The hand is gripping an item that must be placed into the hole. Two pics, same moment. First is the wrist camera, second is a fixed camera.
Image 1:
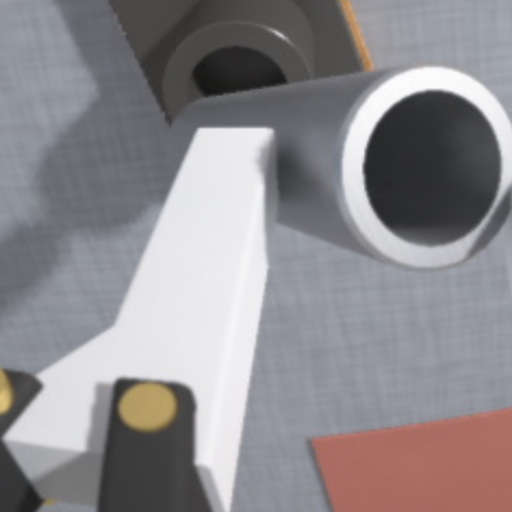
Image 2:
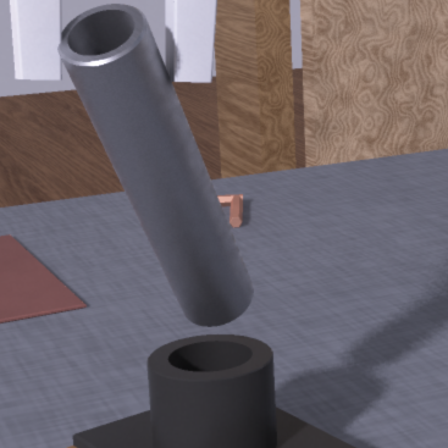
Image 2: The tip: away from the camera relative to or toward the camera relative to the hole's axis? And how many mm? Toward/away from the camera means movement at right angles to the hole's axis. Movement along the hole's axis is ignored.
away, 6.1 mm

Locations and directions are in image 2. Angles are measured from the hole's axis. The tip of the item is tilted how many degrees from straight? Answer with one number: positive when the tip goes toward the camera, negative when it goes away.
-32°

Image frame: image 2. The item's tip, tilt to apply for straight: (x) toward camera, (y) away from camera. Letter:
x

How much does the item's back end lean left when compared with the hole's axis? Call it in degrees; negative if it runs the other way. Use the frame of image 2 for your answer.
13

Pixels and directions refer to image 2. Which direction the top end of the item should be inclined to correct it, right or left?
It should be inclined to the right.

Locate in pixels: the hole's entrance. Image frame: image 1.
(238, 93)

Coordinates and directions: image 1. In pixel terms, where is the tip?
(215, 145)

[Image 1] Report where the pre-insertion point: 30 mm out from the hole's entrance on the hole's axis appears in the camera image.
(227, 155)

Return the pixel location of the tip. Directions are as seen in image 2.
(217, 296)

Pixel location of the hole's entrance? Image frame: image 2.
(210, 355)

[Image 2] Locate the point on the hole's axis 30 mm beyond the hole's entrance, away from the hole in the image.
(204, 260)

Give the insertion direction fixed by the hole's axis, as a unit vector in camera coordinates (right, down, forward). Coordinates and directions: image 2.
[0.02, 0.97, 0.26]

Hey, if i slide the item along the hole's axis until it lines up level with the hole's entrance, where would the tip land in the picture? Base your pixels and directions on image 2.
(220, 347)

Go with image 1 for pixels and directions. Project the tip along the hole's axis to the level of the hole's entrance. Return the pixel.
(221, 112)
